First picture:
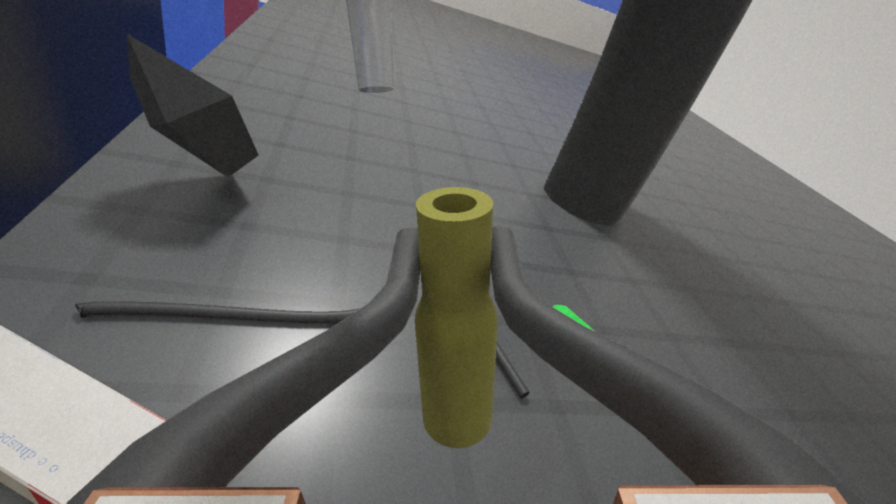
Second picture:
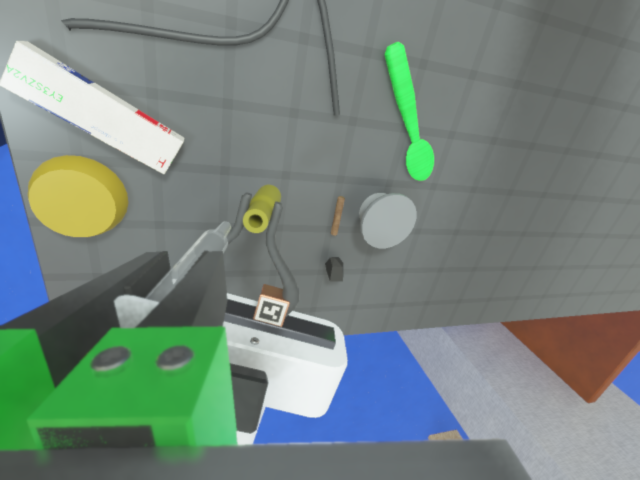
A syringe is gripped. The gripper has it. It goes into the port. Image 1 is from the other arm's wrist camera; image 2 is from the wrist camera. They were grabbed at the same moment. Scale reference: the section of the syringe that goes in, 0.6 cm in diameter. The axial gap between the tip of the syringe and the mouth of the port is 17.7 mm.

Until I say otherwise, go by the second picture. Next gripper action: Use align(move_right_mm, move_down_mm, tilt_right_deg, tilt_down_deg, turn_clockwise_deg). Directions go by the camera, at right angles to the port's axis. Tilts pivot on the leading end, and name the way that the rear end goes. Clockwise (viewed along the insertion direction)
align(10.2, 2.9, -1, 0, 0)
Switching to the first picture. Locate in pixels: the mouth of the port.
(454, 202)
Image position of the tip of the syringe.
(376, 89)
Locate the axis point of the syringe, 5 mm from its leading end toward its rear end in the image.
(372, 49)
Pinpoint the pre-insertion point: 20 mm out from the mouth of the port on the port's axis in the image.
(452, 69)
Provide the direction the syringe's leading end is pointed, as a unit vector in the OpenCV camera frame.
[0.00, 0.85, 0.53]
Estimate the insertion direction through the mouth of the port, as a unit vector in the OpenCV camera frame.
[0.02, 0.84, 0.54]
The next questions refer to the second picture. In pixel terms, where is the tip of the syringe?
(225, 226)
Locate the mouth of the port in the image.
(255, 221)
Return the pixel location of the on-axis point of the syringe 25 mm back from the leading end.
(210, 246)
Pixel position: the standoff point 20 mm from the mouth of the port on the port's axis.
(248, 234)
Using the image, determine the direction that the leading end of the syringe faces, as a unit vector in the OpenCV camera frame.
[-0.02, -0.34, 0.94]
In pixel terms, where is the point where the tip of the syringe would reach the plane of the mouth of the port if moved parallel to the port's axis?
(234, 215)
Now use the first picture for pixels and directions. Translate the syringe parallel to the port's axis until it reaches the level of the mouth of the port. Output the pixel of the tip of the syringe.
(388, 204)
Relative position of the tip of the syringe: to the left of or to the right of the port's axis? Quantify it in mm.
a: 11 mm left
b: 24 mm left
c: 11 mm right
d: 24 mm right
a
